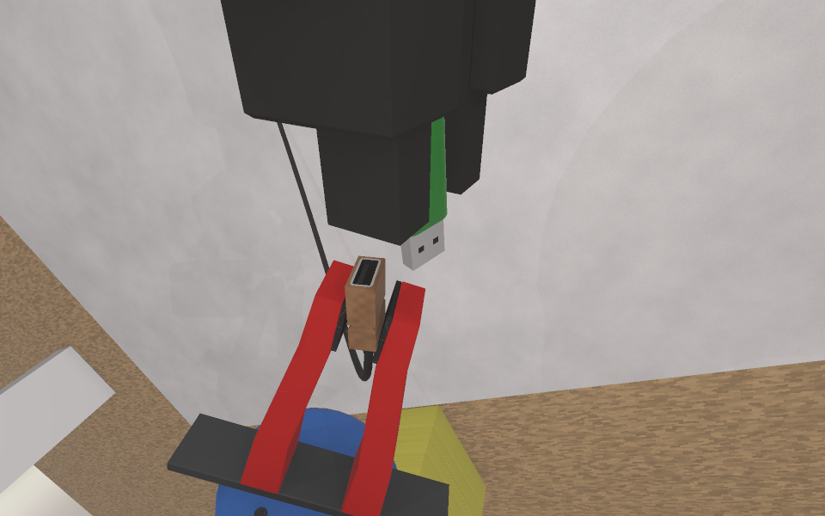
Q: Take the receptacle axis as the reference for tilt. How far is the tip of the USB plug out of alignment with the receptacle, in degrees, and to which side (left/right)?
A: 7 degrees, right
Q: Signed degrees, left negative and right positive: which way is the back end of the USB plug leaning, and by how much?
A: -7°
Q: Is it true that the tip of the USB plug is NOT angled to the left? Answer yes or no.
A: yes
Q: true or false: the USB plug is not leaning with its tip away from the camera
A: false
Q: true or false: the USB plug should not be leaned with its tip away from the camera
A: true
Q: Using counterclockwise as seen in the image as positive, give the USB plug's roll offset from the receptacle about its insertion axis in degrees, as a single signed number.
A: -42
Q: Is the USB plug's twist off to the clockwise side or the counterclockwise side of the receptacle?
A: clockwise
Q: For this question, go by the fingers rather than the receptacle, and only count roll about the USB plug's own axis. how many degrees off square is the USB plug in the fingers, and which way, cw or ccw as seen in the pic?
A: 19° cw
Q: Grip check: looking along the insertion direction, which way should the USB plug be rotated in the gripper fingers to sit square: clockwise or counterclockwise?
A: Counterclockwise
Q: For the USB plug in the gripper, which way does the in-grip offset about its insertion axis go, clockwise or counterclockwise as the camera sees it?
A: clockwise
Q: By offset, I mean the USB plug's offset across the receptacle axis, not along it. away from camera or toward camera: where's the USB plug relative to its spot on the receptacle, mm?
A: away from camera, 3 mm
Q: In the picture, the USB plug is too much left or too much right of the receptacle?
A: Too much right
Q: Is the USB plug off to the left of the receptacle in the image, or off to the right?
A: It's off to the right.
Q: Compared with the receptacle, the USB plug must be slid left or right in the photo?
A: Left
